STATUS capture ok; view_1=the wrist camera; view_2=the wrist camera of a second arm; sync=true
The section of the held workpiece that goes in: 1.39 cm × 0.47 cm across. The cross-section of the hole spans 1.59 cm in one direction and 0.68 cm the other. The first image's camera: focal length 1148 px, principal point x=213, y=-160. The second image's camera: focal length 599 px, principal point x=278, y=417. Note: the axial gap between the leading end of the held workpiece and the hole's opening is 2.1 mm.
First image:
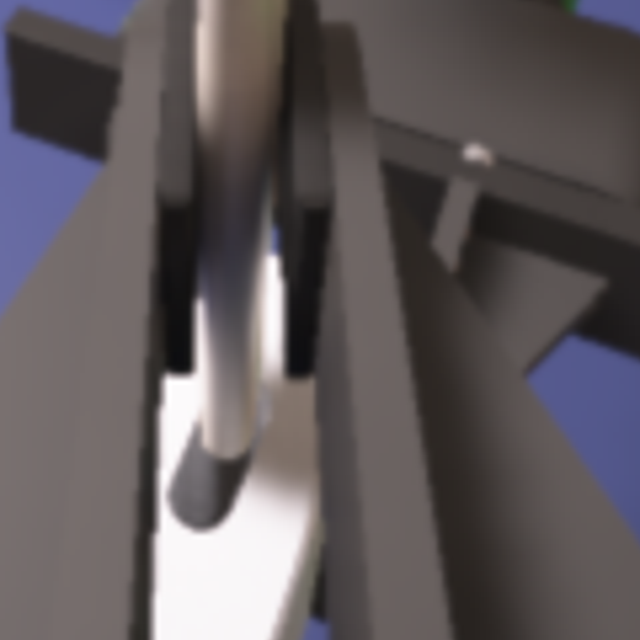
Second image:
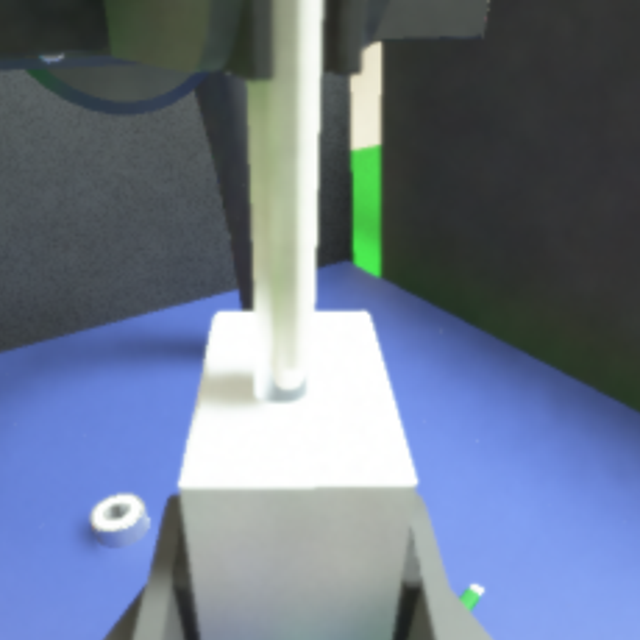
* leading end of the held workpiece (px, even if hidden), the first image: x=233, y=403
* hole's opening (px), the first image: x=220, y=447
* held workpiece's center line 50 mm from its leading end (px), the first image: x=242, y=75
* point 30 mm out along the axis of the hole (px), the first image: x=221, y=284
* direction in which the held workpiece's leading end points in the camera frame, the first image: [0.00, 0.78, 0.63]
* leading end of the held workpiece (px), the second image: x=282, y=370
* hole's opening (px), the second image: x=282, y=371
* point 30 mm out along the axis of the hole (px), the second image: x=280, y=118
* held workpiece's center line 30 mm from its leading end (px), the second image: x=280, y=99
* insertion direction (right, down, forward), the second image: [0.01, 0.82, 0.57]
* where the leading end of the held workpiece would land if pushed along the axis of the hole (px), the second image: x=282, y=385
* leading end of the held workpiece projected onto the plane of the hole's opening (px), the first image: x=233, y=413
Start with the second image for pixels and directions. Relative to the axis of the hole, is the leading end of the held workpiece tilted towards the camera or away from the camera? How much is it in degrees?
0°
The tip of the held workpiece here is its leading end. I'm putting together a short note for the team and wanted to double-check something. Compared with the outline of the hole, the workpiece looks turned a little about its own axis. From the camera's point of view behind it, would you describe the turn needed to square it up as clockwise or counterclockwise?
Clockwise
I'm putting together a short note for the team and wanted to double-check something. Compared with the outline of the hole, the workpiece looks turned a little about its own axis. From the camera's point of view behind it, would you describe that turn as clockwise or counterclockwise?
Counterclockwise
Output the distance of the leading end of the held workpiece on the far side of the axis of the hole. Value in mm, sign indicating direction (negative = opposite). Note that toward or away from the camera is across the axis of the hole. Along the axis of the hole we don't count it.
-4
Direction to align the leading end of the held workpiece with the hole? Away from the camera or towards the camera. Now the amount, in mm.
away, 4 mm
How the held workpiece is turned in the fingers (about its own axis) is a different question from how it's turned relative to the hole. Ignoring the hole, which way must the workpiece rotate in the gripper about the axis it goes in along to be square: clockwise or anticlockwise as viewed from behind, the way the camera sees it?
anticlockwise
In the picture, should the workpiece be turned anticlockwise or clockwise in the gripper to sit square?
anticlockwise
